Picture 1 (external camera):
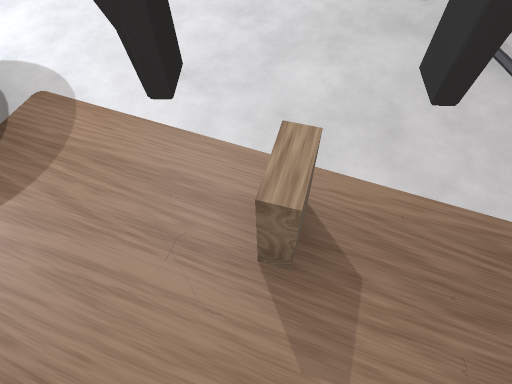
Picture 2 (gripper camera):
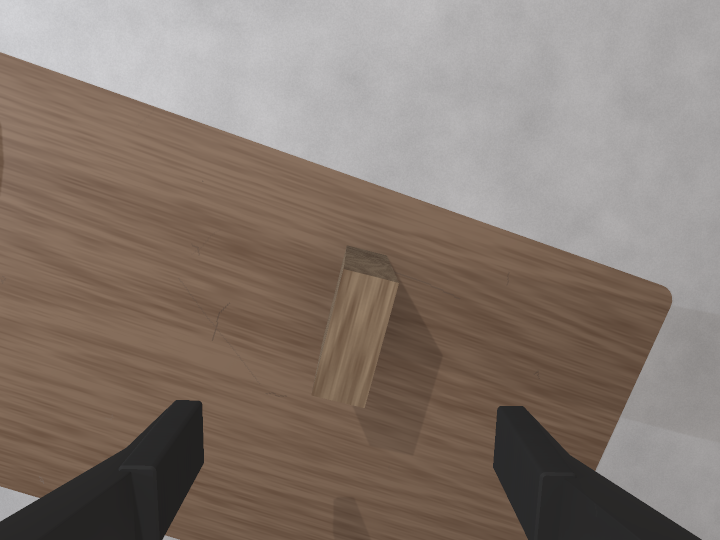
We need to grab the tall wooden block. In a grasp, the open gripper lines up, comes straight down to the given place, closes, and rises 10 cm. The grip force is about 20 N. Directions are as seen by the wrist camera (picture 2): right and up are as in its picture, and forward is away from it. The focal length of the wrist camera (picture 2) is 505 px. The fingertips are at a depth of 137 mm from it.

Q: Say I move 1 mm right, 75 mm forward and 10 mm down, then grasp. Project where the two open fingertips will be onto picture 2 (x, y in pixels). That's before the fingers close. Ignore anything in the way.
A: (261, 399) and (449, 402)

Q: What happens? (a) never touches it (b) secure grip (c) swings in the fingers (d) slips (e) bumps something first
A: d

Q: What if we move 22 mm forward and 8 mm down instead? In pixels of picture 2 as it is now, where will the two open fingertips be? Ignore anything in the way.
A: (225, 436) and (475, 441)

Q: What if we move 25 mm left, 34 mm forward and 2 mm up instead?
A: (159, 394) and (393, 398)

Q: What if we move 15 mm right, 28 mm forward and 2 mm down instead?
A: (276, 410) and (518, 415)

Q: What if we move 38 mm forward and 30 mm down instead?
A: (237, 483) and (465, 486)
